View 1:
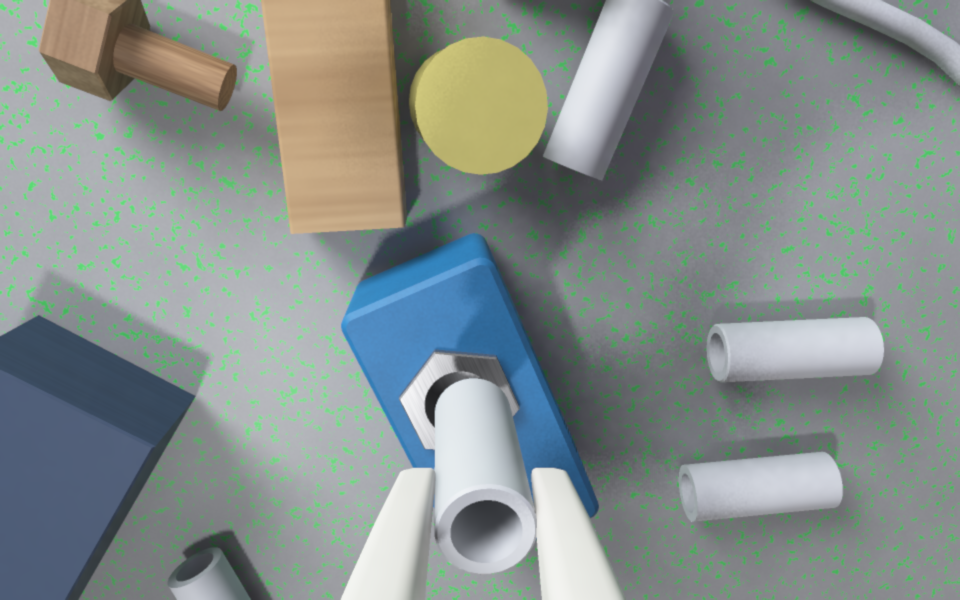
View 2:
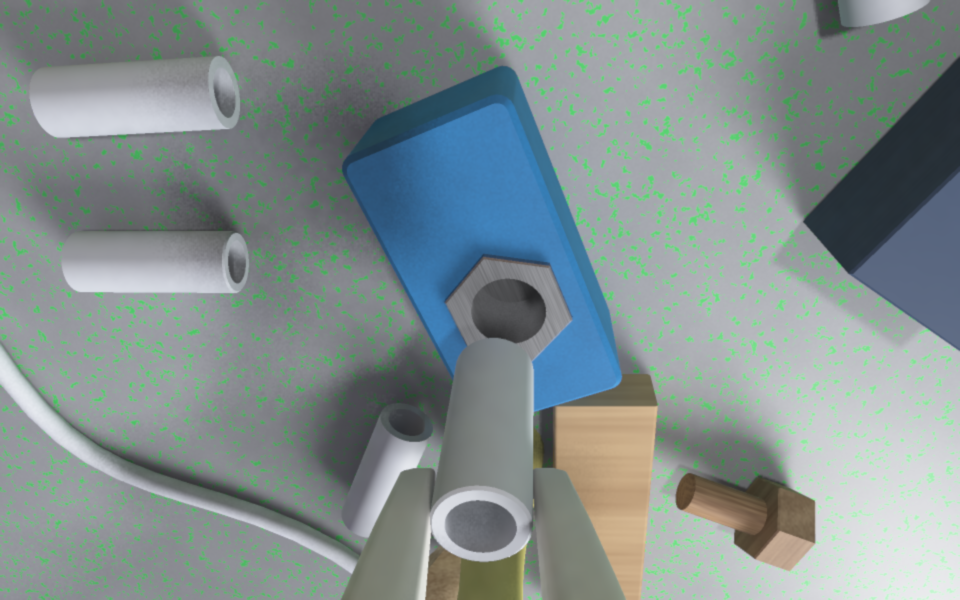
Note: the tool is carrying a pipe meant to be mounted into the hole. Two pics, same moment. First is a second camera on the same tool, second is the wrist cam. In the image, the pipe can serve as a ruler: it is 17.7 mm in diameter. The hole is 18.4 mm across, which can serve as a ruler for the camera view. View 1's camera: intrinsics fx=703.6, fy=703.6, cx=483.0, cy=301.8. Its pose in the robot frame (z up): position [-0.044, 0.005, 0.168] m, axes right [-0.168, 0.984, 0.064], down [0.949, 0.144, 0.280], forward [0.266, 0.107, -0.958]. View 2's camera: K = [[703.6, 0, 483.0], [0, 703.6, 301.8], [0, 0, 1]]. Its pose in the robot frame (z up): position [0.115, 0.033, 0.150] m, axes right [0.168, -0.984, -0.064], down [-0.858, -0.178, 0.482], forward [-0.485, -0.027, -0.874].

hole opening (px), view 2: (508,312)
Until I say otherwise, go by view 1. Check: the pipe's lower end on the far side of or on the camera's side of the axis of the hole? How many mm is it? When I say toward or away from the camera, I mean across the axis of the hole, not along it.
5 mm to the camera's side
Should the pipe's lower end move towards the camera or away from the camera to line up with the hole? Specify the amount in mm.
5 mm away
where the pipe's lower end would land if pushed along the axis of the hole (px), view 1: (469,384)
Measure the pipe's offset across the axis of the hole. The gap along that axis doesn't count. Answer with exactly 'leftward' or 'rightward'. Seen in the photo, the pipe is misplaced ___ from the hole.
rightward
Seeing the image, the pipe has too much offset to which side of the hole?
The right
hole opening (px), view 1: (459,404)
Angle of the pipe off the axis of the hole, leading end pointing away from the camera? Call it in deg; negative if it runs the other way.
0
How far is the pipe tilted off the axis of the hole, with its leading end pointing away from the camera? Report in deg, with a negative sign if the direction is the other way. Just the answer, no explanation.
0
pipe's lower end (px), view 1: (473,413)
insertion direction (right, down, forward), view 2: [0.06, -0.48, 0.87]
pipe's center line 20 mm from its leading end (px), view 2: (489,427)
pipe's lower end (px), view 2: (494,371)
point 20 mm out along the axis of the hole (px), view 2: (505,357)
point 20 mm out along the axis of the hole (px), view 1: (462,441)
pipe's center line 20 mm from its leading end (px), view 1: (477,455)
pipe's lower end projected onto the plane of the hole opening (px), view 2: (497,331)
